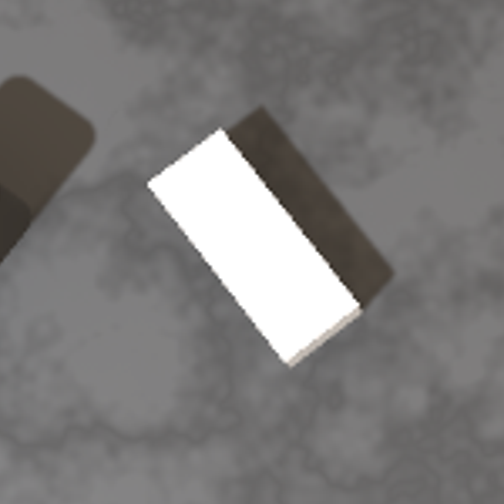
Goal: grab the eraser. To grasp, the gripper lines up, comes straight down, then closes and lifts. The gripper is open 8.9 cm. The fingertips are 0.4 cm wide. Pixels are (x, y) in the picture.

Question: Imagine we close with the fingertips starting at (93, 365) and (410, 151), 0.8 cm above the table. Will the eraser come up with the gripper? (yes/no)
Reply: yes
